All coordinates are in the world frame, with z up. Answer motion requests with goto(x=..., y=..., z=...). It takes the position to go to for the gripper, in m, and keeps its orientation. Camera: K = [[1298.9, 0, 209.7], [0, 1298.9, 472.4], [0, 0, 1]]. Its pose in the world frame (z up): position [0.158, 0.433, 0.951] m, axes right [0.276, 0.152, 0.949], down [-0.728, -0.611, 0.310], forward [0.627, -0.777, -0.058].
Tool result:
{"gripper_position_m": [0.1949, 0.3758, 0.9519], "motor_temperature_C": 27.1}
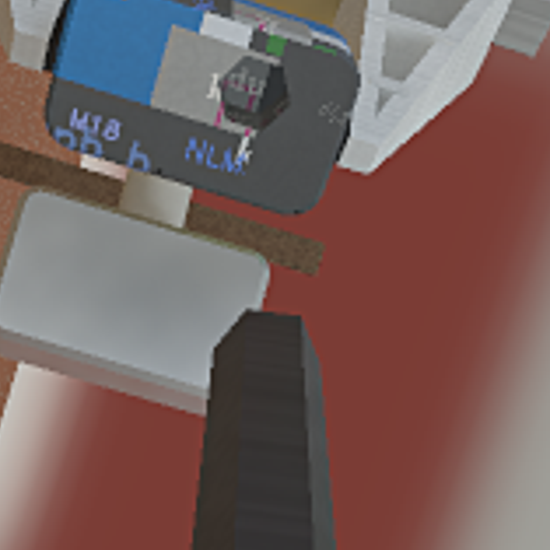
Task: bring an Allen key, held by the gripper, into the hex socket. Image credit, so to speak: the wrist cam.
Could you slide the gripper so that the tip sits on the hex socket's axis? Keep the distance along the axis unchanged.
goto(x=0.1970, y=0.3813, z=0.9503)
